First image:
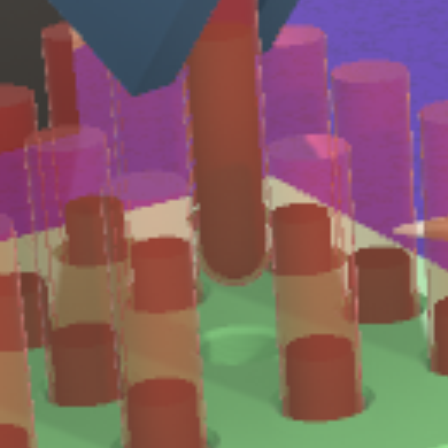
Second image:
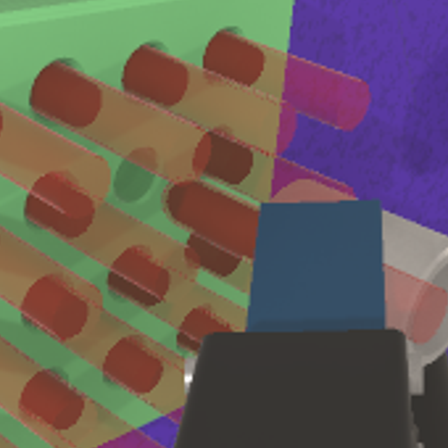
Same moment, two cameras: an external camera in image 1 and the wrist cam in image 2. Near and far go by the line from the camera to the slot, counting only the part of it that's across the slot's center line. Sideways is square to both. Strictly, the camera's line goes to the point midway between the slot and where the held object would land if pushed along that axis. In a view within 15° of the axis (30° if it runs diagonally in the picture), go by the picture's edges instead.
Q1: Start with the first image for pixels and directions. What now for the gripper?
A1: It's lined up and straight, so guide it straight in.

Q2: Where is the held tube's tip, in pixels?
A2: (236, 283)

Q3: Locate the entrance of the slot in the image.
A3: (239, 344)

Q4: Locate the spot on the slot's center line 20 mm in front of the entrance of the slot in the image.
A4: (227, 179)

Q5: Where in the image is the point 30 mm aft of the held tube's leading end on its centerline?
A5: (218, 27)

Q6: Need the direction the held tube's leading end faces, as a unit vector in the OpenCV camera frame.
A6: [0.04, 0.94, 0.34]

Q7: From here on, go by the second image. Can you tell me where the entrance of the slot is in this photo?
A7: (138, 177)

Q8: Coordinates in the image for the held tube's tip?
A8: (169, 192)

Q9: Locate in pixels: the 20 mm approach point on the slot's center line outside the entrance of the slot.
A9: (223, 220)

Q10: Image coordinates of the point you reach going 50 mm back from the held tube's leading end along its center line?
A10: (417, 310)

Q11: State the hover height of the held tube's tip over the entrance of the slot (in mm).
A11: 7.5 mm

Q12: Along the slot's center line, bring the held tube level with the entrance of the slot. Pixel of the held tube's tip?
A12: (138, 176)

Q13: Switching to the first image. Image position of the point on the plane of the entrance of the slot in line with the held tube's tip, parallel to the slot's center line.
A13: (240, 344)
